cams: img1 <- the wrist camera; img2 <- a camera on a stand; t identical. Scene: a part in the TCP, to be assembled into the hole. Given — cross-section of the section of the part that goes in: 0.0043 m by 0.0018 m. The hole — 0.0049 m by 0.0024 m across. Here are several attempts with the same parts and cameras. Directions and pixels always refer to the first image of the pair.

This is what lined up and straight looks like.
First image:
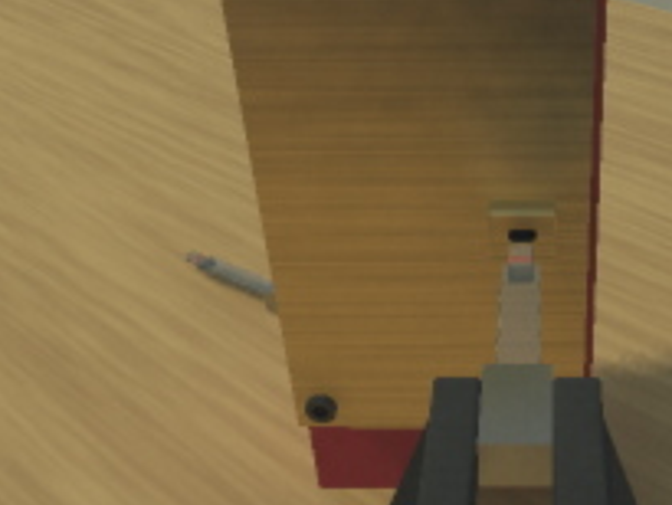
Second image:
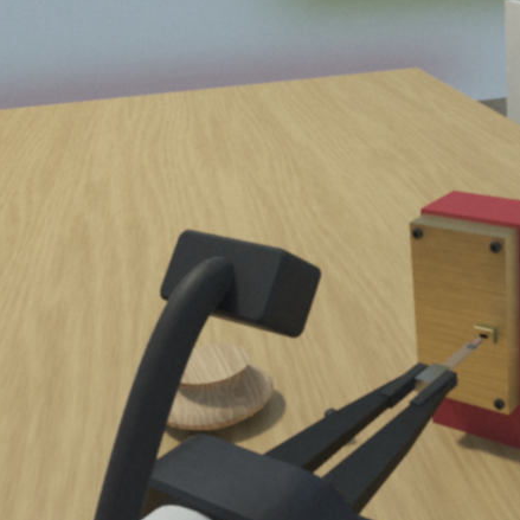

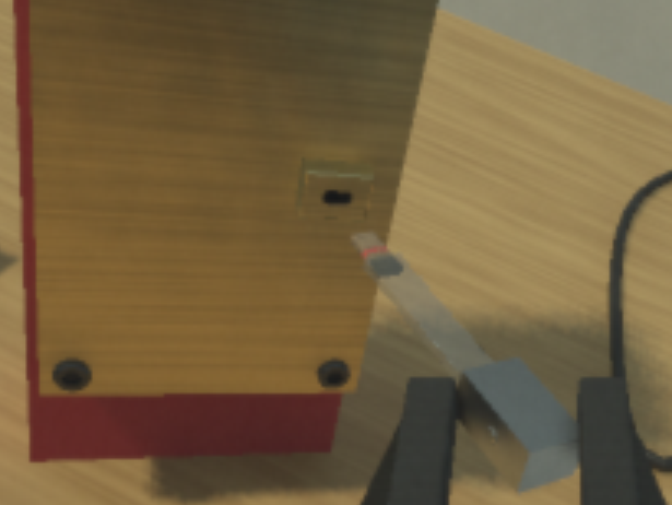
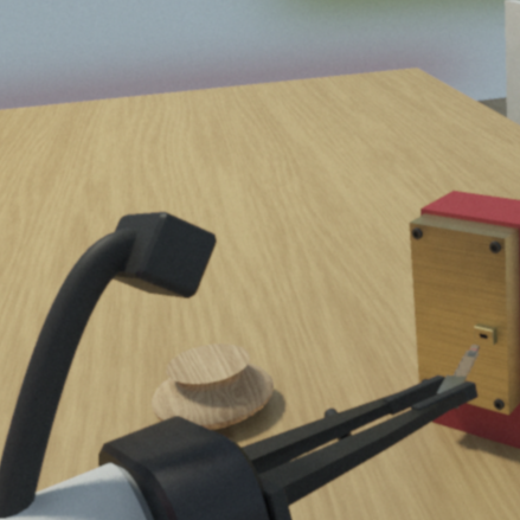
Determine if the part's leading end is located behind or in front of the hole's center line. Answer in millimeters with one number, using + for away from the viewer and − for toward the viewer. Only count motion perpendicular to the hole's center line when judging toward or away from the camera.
+0.9
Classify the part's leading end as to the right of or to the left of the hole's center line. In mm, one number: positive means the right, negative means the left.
+1.7
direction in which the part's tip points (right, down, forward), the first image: [-0.54, -0.62, 0.56]
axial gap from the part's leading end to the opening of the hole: 11.9 mm
